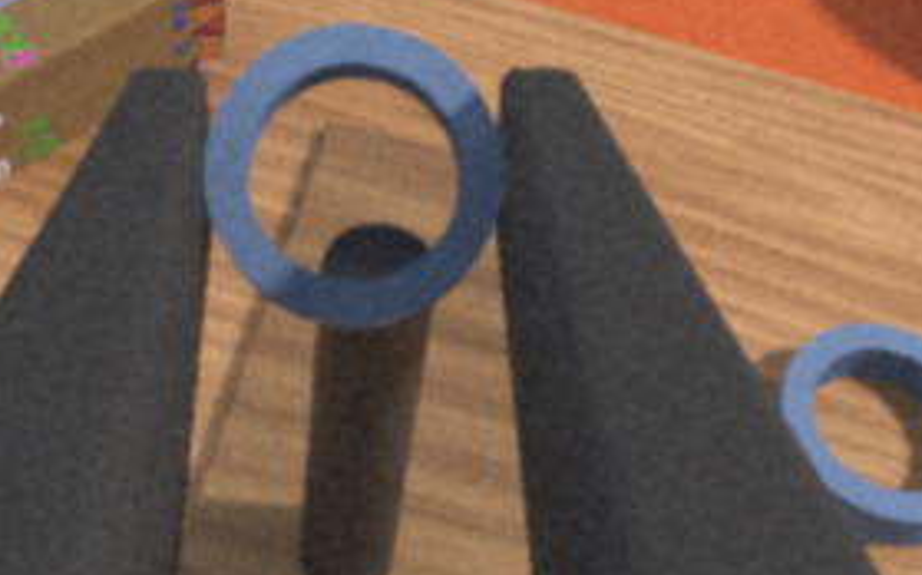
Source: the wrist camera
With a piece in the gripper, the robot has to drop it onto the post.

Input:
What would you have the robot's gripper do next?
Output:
Swing the piece's tail end 27° to the far side, pivoting on its lower end. Move the piece 3.0 mm right and 5.0 mm to the near side. Then push it straight on.

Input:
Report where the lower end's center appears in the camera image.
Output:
[353, 181]

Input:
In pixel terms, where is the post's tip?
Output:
[379, 272]

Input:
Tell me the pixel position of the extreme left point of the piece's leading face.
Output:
[211, 165]

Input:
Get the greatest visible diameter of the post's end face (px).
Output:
119 px

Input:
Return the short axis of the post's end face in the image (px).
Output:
102 px

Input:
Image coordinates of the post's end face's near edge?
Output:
[374, 325]

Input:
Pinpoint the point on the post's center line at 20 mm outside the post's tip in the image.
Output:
[396, 127]

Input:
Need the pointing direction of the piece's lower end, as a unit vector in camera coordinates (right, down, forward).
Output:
[0.02, 0.31, 0.95]

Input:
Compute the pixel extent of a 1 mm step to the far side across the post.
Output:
10.2

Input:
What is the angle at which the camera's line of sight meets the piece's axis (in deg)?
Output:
9°

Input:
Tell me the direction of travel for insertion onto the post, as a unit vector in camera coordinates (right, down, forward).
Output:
[-0.04, 0.70, 0.71]

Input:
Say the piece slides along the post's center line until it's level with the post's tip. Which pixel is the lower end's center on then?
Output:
[350, 218]

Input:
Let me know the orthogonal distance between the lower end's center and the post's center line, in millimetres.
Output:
5.8 mm
